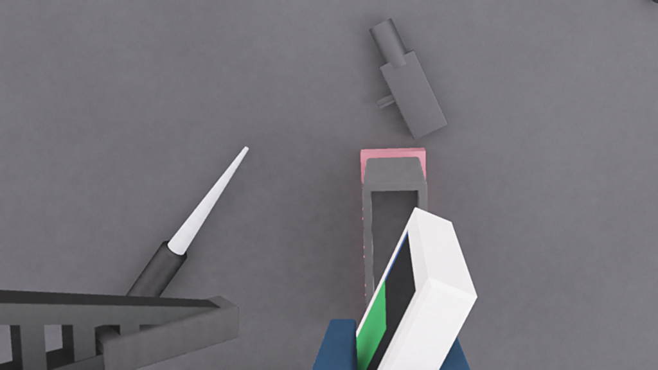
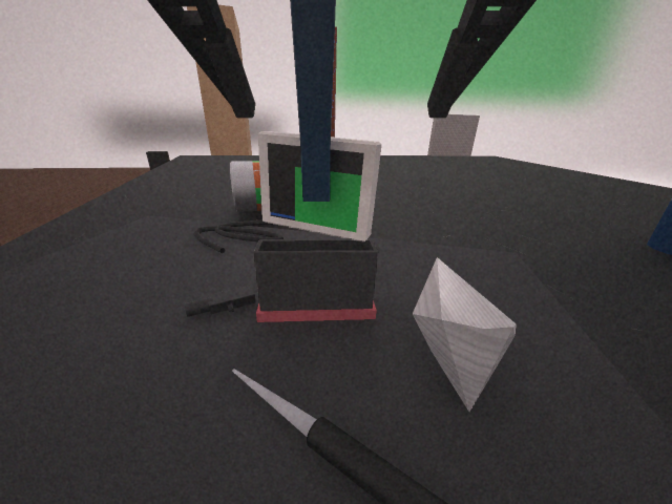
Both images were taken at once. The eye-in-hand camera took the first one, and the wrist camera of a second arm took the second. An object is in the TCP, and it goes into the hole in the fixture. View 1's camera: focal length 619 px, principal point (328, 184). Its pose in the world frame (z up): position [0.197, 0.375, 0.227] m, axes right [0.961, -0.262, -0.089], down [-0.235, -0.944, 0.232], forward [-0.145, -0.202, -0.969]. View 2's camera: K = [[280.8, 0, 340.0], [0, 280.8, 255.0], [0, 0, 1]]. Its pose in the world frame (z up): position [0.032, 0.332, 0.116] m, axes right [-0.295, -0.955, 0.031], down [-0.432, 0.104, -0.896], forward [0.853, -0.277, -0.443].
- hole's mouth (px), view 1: (396, 294)
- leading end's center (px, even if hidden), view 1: (387, 306)
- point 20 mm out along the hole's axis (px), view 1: (397, 323)
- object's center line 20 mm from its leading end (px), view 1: (389, 341)
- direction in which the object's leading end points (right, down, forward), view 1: [0.08, -0.27, 0.96]
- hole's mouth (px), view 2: (316, 245)
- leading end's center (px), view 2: (315, 229)
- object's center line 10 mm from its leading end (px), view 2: (315, 212)
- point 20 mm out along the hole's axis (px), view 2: (316, 213)
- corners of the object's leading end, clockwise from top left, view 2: (265, 222), (273, 218), (367, 236), (363, 242)
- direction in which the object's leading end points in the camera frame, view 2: [-0.07, 0.90, 0.43]
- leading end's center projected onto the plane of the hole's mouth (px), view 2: (315, 247)
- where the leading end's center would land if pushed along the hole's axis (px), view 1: (387, 291)
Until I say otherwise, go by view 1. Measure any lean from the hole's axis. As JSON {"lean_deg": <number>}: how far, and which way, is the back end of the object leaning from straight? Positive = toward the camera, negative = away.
{"lean_deg": -2}
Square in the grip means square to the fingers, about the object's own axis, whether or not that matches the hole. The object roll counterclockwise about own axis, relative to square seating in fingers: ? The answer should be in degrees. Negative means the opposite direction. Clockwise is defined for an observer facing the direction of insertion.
-25
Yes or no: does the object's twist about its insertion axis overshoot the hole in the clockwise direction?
Yes
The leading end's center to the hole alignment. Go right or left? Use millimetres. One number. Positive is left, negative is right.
-3
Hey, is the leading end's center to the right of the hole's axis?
no
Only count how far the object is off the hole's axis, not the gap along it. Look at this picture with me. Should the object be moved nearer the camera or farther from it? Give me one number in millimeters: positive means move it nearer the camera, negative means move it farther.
-1 mm
